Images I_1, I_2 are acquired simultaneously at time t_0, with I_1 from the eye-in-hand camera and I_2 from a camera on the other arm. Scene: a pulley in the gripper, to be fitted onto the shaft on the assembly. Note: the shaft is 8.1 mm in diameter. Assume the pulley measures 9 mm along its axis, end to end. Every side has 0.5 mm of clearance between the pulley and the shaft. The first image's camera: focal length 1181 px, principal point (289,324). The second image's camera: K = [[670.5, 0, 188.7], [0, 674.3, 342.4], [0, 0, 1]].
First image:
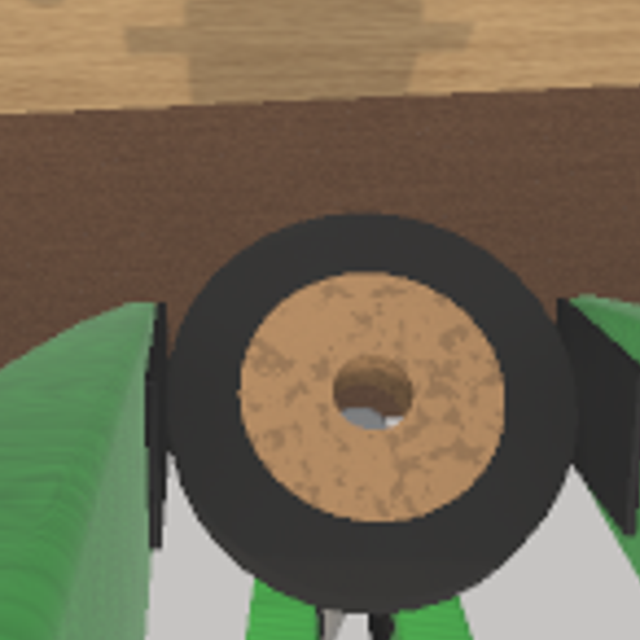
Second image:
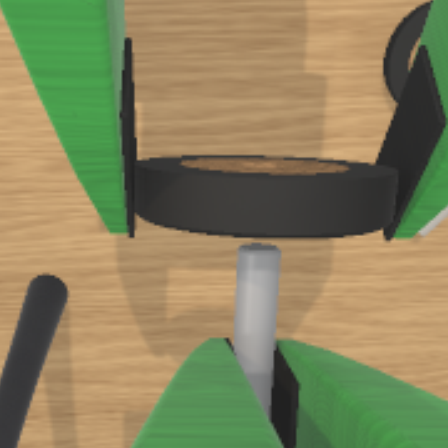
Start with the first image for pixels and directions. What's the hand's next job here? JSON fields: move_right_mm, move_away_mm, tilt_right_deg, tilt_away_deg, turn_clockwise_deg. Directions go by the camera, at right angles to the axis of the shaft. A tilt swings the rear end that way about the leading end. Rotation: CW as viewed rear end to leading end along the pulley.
{"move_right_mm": 0.0, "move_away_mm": 0.0, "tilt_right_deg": 0, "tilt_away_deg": 0, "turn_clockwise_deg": 0}
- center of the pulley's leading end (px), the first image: (364,419)
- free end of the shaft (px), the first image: (359,435)
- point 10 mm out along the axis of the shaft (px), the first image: (368,406)
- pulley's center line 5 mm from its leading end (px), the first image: (369,404)
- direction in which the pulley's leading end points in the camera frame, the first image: [-0.05, 0.42, 0.91]
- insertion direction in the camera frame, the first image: [-0.05, 0.42, 0.91]
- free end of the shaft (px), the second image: (259,246)
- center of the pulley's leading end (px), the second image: (261,215)
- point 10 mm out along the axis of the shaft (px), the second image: (262,192)
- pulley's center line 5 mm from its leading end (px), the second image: (262,188)
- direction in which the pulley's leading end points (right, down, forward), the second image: [-0.02, 0.94, 0.34]
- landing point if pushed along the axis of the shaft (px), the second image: (259,246)
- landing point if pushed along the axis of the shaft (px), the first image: (359,435)
